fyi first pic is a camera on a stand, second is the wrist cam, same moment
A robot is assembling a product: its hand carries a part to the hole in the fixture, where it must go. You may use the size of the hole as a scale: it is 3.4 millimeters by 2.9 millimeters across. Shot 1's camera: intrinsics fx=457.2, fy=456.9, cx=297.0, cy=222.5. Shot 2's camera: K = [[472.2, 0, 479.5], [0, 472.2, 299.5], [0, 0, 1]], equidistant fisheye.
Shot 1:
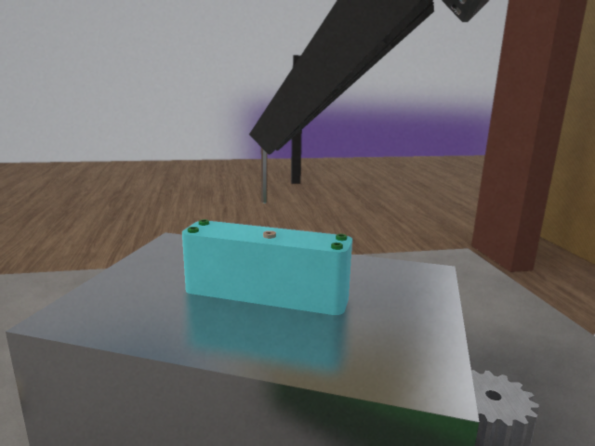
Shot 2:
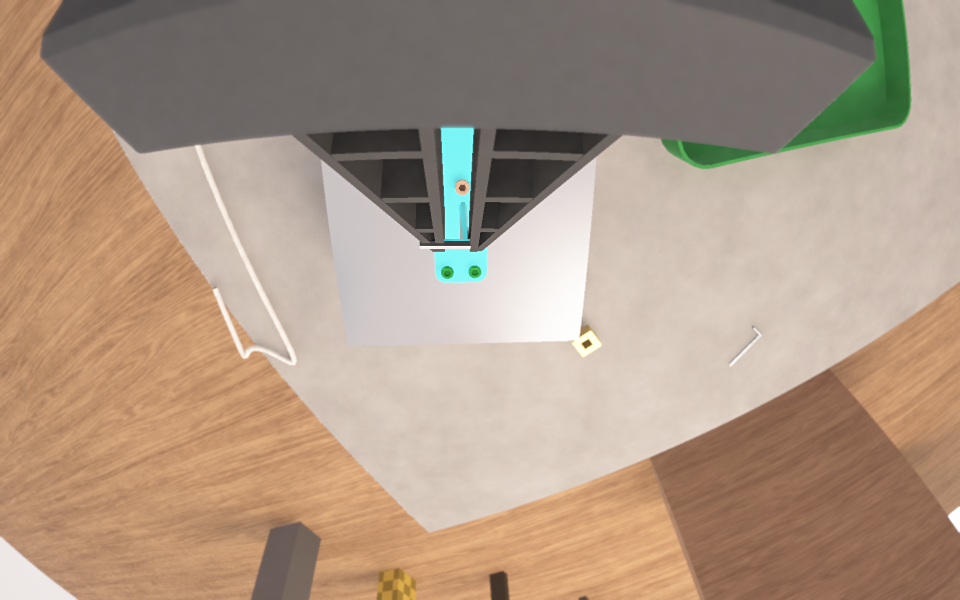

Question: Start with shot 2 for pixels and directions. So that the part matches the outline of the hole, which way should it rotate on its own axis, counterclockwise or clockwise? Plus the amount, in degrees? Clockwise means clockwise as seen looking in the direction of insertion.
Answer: Can't tell exactly from this view: probably between 11° clockwise and 23° counterclockwise. A closer look or another angle would help.
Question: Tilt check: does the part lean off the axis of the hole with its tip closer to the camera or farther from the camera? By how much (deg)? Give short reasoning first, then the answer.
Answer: Tip at (462, 205)
30 mm back along its center line: (464, 232)
If it were straight, that would be at (464, 232)
The difference has a component of 0.0 px farther from the camera
At about 2.83 px/mm, that's 0.0 / 2.83 = 0.0 mm
Its tail end leans asin(0.0 / 30) = 0° that way
So: 0°
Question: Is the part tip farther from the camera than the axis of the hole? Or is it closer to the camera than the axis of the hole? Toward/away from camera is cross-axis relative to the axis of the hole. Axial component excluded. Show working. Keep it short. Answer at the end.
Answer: Shot 2: tip at (462, 205), hole at (462, 187)
Shot 1: tip at (264, 202), hole at (269, 232)
Let g be the gap along the axis, d the offset away from shot 2's camera, and s the offset to the right in shot 2
s ≈ 0.0 mm
In shot 2 it looks 6.8 mm out along the axis: 0.26 g + 0.96 d = 6.8
In shot 1 it looks 15.1 mm out along the axis: 0.94 g + 0.1 d - 0.32 s = 15.1
Solving: g = 15.8 mm, d = 2.8 mm
So: Farther
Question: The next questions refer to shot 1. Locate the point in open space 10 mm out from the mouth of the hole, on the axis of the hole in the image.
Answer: (269, 213)
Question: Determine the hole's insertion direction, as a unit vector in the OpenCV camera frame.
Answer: [-0.02, 0.95, 0.32]
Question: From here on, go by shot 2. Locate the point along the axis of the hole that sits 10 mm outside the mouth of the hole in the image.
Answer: (462, 194)
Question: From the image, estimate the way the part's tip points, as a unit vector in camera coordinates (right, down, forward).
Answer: [-0.05, -0.48, 0.87]
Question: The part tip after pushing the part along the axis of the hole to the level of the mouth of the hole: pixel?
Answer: (462, 194)
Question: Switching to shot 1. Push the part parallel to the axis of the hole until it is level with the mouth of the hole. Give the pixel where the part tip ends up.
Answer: (264, 232)
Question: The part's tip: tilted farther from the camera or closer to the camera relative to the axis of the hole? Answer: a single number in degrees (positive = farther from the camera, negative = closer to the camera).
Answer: 0
